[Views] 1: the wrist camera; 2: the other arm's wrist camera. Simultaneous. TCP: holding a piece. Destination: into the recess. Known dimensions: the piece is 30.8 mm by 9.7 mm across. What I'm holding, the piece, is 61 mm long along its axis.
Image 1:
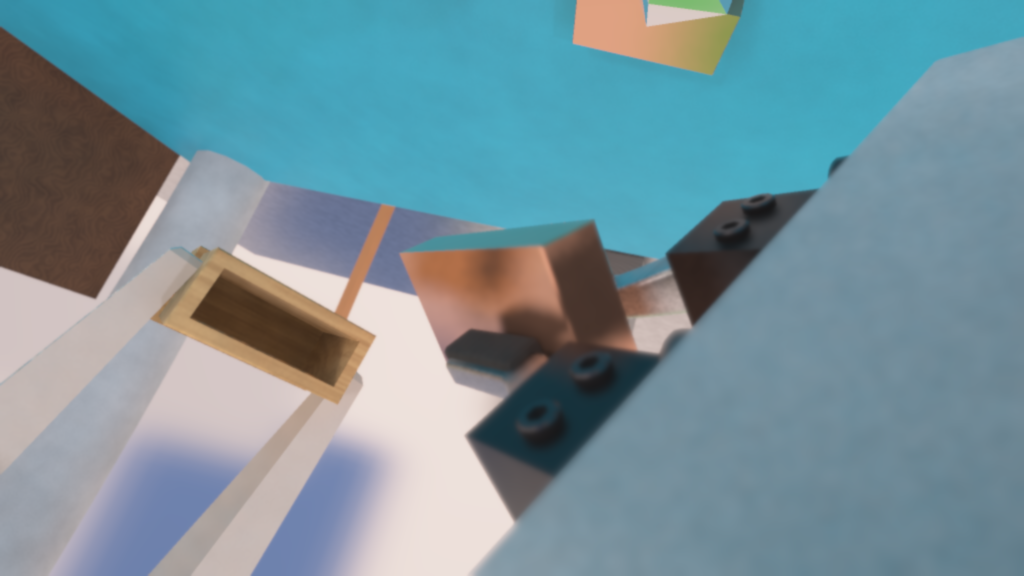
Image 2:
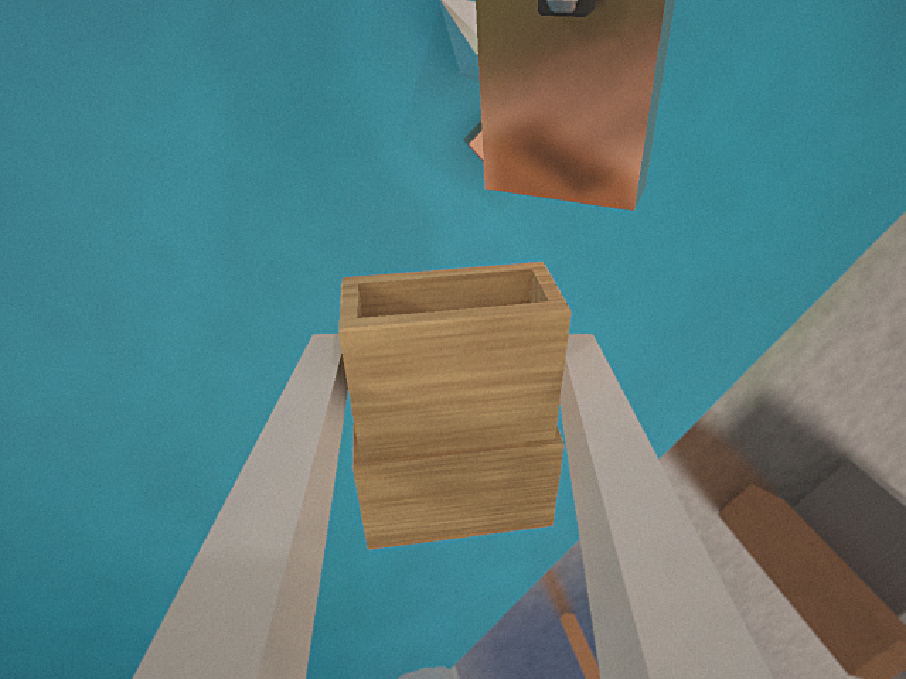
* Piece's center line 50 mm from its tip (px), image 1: (559, 327)
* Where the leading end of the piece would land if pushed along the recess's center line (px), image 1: (425, 302)
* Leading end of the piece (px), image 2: (563, 189)

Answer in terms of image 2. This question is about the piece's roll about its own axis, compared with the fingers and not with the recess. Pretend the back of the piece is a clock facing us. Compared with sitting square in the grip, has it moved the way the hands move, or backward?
It has moved the way the hands move, 6.6°.

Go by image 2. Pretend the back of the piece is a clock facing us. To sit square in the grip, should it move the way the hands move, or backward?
It should move backward, 6.6°.
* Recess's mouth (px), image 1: (282, 330)
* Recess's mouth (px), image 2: (450, 292)

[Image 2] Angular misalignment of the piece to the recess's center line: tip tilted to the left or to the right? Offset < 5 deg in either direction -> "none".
none

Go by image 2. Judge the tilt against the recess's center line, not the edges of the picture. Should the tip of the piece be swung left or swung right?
It should be swung left.

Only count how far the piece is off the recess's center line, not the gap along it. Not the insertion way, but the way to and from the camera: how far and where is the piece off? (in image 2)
27.7 mm too far from the camera
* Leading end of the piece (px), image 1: (442, 304)

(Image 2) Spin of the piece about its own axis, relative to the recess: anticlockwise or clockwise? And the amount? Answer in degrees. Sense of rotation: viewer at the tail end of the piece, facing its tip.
Clockwise, 34.3 deg

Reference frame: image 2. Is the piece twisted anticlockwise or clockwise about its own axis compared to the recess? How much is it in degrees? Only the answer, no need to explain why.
Clockwise, 34.3 deg

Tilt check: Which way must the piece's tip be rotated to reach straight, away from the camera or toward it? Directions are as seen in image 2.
The tip must be rotated 6.1° toward the camera.
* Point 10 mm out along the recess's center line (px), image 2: (449, 240)
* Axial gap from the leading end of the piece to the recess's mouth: 8.8 mm
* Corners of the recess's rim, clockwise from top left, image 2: (358, 283), (532, 269), (548, 301), (357, 318)
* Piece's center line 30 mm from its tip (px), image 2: (571, 26)
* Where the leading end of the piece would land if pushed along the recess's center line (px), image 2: (559, 229)
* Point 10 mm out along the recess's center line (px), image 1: (293, 334)
